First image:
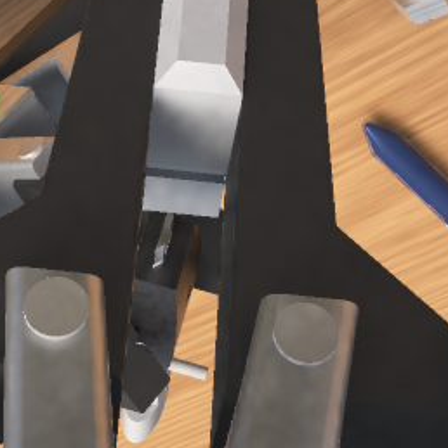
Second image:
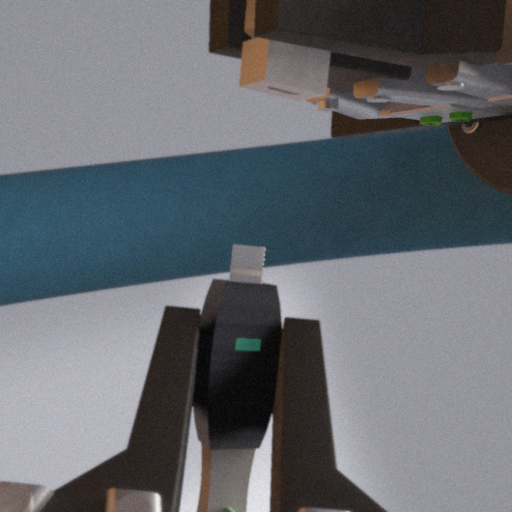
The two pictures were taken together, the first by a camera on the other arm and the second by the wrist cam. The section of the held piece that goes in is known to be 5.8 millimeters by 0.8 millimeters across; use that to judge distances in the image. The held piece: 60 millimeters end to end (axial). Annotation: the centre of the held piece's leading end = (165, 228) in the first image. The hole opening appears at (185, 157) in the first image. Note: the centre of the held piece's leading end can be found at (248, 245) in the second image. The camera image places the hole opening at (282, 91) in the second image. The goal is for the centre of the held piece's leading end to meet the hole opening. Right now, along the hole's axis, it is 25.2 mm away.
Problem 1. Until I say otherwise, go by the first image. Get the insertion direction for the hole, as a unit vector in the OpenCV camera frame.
[0.05, -0.57, -0.82]
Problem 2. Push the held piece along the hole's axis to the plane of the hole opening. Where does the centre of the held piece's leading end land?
(179, 119)
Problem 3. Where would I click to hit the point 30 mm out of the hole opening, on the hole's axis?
(167, 280)
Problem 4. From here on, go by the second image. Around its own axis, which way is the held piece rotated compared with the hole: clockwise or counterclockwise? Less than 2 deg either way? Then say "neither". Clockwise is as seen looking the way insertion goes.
Counterclockwise
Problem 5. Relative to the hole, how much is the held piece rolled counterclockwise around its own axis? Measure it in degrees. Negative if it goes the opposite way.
11
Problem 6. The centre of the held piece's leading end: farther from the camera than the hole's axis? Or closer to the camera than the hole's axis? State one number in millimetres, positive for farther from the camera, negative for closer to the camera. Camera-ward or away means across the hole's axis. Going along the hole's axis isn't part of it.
-3.2
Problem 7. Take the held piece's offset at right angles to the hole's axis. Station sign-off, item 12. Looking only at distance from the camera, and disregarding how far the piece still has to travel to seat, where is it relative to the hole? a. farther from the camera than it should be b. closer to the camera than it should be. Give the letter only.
b
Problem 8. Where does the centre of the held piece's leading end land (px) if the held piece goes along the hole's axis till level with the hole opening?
(264, 84)
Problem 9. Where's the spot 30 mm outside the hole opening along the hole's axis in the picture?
(263, 276)
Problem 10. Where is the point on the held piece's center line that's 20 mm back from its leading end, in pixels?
(236, 366)
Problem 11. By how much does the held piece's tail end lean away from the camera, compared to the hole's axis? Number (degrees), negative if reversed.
0
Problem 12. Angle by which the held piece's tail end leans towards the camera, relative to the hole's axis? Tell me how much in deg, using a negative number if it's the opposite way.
0
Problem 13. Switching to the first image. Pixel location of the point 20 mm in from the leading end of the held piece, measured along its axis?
(157, 296)
